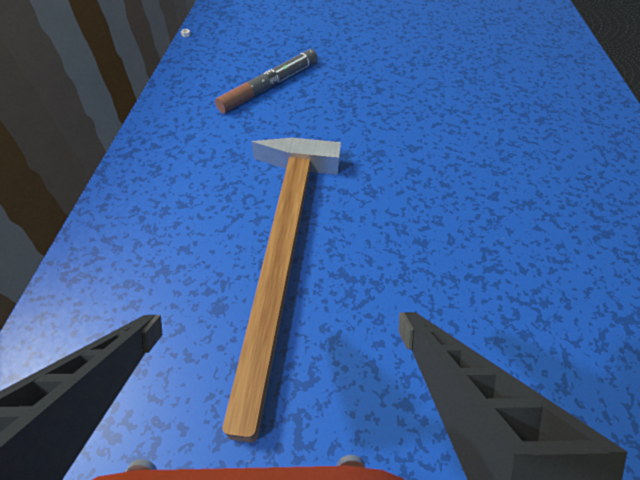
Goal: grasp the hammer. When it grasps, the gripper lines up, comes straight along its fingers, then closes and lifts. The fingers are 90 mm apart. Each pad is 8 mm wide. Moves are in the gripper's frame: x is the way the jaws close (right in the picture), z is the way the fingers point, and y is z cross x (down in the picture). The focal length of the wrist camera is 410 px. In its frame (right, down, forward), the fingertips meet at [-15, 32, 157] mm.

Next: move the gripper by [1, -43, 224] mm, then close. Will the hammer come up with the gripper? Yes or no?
Yes
